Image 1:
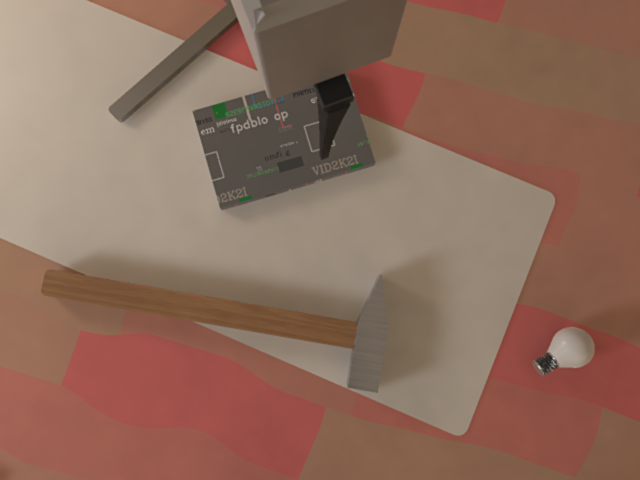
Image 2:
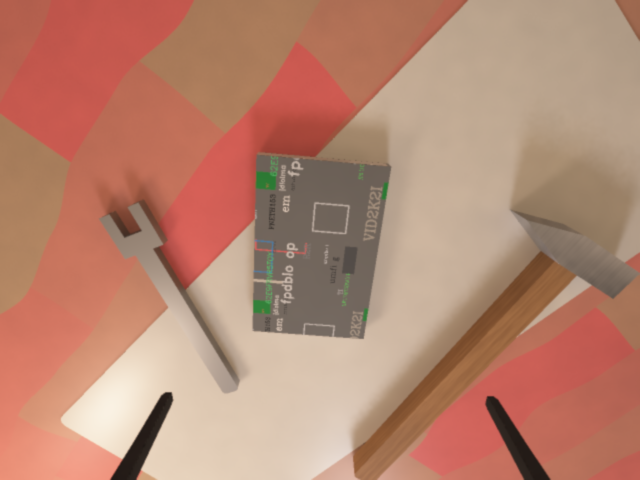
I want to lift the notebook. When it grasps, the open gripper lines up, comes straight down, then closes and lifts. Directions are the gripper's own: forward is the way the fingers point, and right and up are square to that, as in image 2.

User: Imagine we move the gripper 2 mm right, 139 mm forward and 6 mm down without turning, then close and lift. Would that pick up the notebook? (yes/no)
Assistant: yes
